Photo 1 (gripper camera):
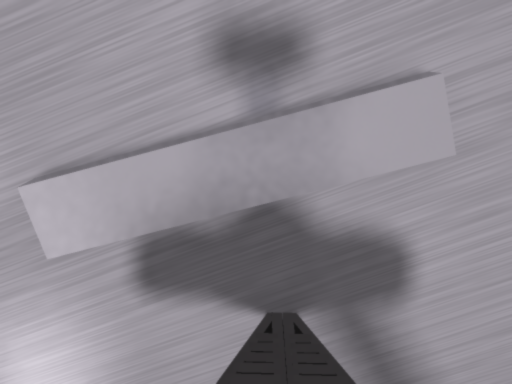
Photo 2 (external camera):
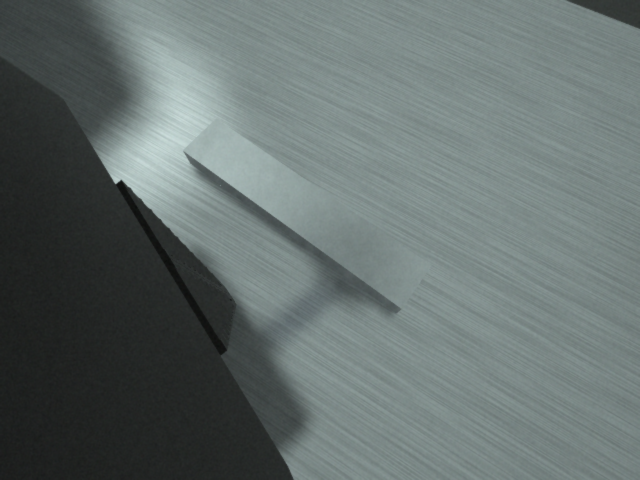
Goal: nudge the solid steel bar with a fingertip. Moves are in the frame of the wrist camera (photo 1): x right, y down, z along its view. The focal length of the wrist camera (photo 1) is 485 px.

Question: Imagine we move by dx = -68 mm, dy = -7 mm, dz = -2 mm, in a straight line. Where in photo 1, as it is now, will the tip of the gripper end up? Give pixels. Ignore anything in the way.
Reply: (85, 304)

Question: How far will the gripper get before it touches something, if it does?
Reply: All the way
